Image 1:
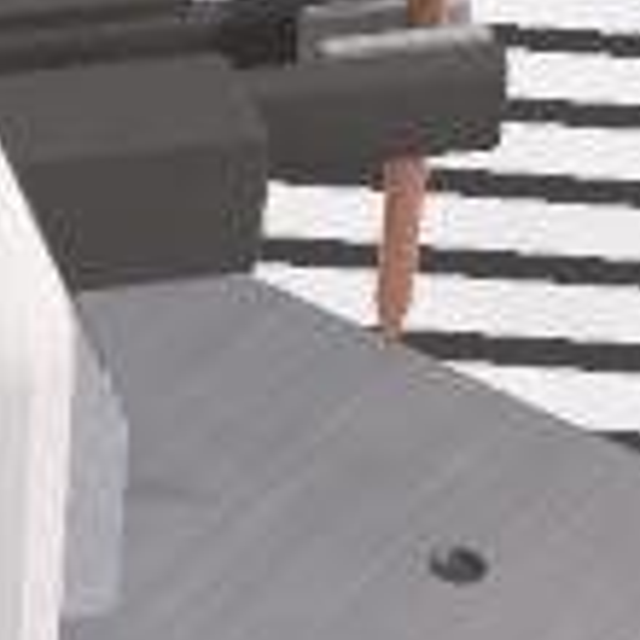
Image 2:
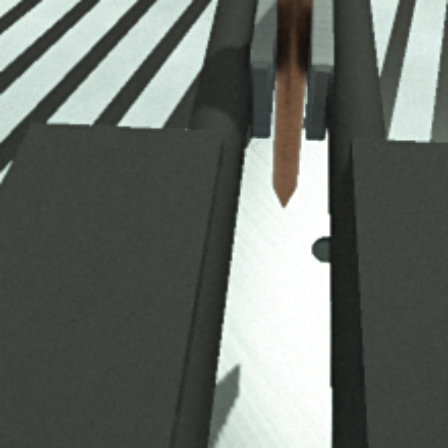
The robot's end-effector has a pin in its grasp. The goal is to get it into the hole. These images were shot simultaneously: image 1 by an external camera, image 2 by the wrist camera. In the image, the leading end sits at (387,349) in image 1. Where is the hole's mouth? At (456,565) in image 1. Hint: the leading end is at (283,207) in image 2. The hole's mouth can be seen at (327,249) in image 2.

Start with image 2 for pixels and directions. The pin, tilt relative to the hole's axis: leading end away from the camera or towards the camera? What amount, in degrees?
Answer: 3 degrees away
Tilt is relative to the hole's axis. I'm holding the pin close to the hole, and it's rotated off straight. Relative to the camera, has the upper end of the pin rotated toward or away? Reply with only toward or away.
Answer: toward
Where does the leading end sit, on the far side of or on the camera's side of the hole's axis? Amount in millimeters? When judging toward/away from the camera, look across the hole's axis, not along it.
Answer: 8 mm to the camera's side
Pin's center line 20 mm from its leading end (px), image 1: (406,179)
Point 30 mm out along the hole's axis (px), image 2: (343,133)
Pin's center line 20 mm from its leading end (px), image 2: (288,114)
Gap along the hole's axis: 21 mm
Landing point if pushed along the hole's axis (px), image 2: (278,285)
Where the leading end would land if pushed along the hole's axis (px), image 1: (358,520)
